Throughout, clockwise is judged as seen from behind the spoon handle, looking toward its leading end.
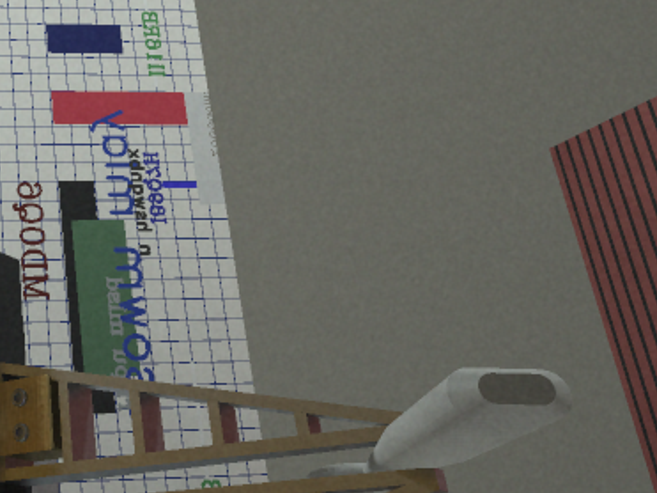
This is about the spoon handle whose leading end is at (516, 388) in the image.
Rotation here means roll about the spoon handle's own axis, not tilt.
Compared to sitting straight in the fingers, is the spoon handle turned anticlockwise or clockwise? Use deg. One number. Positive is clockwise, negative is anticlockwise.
-5
